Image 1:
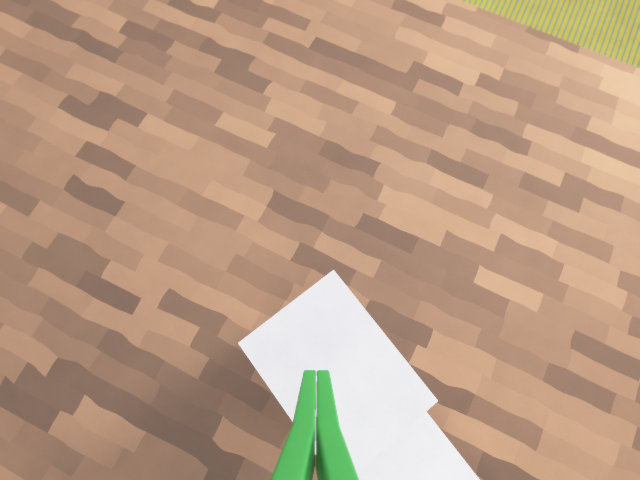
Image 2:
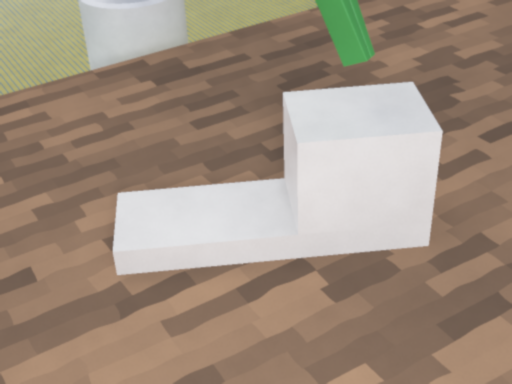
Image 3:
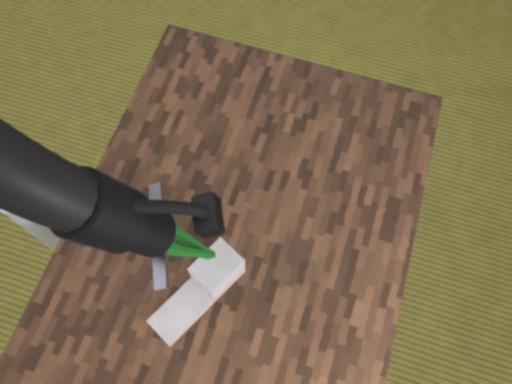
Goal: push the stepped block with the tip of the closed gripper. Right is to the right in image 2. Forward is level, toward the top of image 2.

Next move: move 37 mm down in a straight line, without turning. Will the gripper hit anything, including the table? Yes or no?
Yes
